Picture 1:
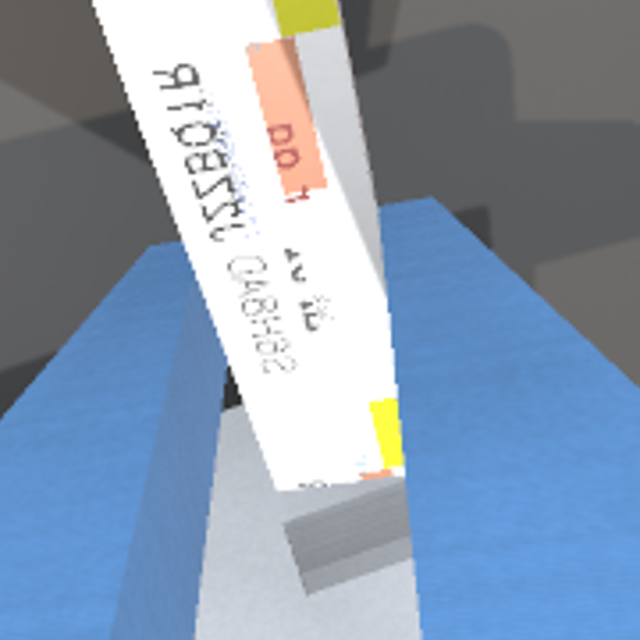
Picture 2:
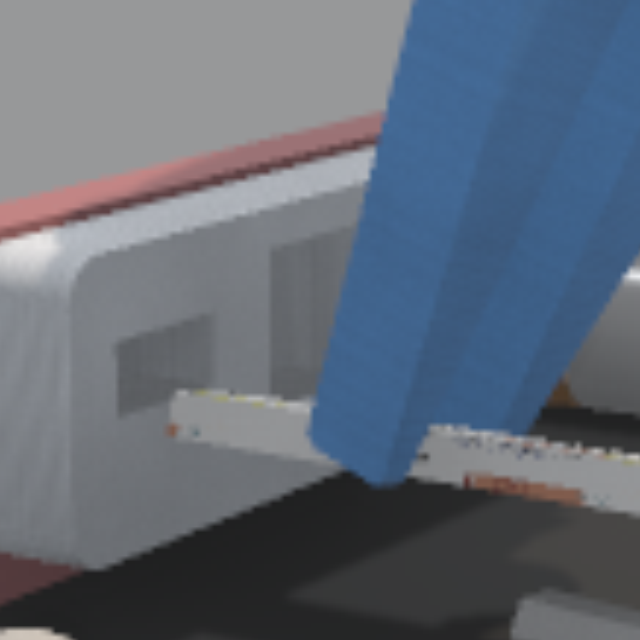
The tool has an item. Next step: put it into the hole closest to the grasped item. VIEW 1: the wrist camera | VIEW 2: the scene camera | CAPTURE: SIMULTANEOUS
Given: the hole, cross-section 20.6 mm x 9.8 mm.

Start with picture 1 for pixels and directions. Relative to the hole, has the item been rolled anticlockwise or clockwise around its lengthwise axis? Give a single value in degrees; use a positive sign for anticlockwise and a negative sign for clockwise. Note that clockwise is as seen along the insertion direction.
-14
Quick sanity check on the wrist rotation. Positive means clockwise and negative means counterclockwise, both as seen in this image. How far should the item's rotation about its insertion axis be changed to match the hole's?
-14°
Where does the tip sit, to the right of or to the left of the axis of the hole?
Left
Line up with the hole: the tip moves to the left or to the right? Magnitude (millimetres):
Right, 1 mm
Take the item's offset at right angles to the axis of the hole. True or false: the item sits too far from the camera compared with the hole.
True
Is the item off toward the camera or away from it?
away
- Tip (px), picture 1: (348, 461)
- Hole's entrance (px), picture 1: (379, 528)
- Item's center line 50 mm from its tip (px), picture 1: (254, 119)
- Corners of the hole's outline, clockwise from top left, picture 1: (282, 523), (449, 464), (482, 533), (306, 595)
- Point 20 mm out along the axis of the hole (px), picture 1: (353, 427)
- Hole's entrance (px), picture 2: (166, 364)
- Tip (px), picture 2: (207, 414)
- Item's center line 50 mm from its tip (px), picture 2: (553, 470)
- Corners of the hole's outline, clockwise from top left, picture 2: (115, 342), (213, 311), (214, 385), (116, 418)
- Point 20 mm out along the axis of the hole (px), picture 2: (297, 384)
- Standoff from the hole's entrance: 6 mm
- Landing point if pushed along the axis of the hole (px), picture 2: (170, 409)
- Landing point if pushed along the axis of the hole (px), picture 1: (356, 488)
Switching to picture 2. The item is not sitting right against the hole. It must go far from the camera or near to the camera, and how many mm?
Near to the camera, by 3 mm.
